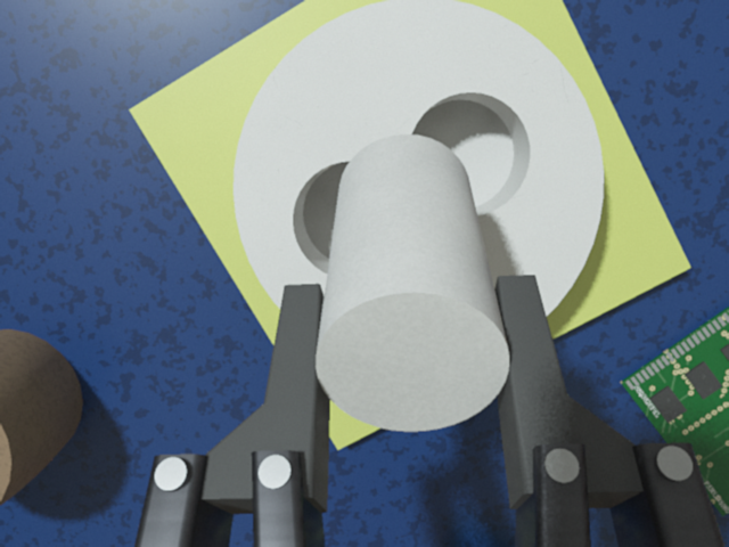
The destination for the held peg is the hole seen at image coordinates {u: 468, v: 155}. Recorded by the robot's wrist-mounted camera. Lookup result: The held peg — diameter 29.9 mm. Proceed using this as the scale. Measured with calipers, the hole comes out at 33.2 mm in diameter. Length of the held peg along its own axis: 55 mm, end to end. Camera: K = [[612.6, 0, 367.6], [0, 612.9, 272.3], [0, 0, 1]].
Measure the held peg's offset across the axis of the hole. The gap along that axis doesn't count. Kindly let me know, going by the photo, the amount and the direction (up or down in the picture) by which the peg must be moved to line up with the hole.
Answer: Up, 9.1 mm
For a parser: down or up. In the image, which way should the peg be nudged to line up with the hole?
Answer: up
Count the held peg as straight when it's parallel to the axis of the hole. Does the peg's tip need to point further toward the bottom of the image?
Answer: Yes
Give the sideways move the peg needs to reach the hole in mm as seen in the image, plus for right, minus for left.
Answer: +18.1 mm
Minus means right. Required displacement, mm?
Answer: -18.1 mm
